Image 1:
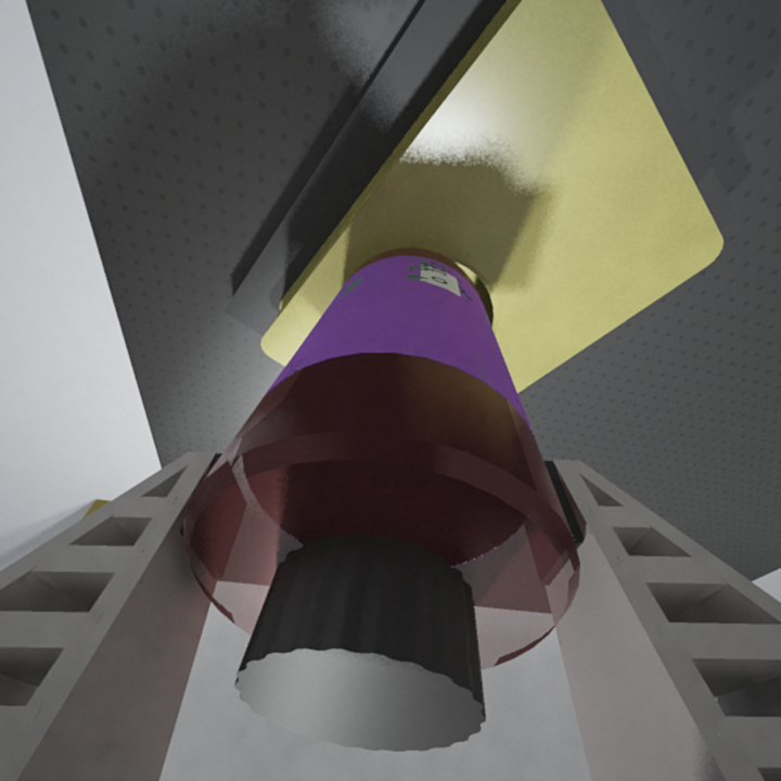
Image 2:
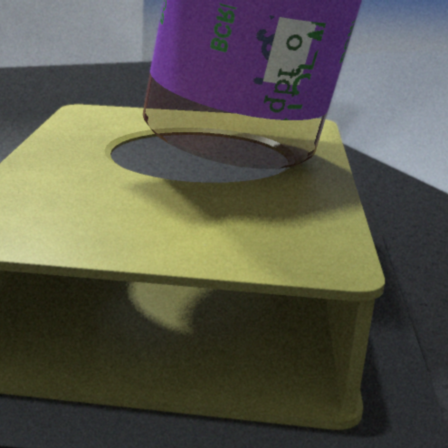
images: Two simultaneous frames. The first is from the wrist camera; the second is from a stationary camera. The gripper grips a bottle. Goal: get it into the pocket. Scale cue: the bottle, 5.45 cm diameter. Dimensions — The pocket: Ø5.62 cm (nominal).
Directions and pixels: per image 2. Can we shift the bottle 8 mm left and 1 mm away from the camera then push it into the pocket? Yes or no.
No. Tilt the bottle's tail end 9.2° left and 3.8° away from the camera, pivoting on its leading end. Then make that move, and slide it straight in.
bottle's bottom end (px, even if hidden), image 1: (408,322)
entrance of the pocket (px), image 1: (423,327)
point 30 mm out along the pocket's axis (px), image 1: (428,374)
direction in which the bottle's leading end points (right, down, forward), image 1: [0.09, -0.53, 0.85]
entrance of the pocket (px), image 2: (199,151)
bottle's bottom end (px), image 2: (227,135)
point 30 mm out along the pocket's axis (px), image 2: (204,54)
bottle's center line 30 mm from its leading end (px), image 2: (251,38)
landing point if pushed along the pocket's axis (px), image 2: (226,153)
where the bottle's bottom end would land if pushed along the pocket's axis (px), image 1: (408,314)
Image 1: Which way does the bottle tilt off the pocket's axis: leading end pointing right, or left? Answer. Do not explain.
right
